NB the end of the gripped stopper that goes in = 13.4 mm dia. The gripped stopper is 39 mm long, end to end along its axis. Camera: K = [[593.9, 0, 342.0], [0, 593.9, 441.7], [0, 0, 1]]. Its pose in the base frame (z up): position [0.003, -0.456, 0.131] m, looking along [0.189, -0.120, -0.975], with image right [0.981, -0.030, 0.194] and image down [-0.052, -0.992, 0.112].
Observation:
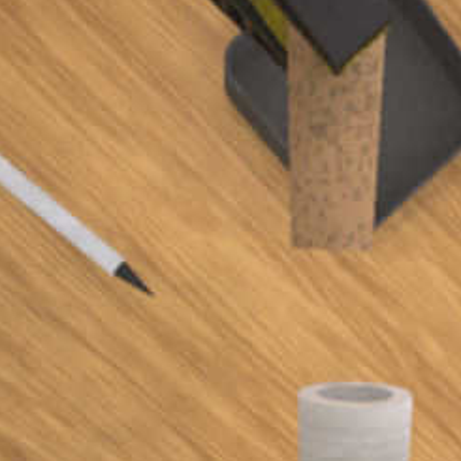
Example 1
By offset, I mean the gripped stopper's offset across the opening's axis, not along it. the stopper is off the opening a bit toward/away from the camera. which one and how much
toward, 10 mm

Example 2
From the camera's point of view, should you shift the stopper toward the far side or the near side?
The far side

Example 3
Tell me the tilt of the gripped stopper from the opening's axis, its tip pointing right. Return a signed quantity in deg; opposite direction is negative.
-1

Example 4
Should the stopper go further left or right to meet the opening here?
right

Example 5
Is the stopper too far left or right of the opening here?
left

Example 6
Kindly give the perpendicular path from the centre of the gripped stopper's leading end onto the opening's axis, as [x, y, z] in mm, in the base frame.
[6.4, 1.5, -8.3]

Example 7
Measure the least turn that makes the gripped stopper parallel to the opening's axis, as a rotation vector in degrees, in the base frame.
[-1, 0, 0]

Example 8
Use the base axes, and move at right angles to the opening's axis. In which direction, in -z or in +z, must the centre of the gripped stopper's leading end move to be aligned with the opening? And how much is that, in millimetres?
-z, 8 mm
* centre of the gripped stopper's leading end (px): [331, 249]
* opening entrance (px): [355, 393]
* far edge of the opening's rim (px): [354, 385]
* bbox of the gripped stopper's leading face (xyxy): [290, 248, 371, 250]
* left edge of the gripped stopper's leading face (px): [290, 248]
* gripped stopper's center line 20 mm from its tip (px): [334, 105]
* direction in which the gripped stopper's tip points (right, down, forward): [-0.03, 0.95, 0.32]
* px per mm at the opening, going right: 5.4
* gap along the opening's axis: 25 mm
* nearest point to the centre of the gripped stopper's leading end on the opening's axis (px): [359, 250]
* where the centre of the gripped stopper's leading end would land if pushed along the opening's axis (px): [329, 405]
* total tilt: 2°
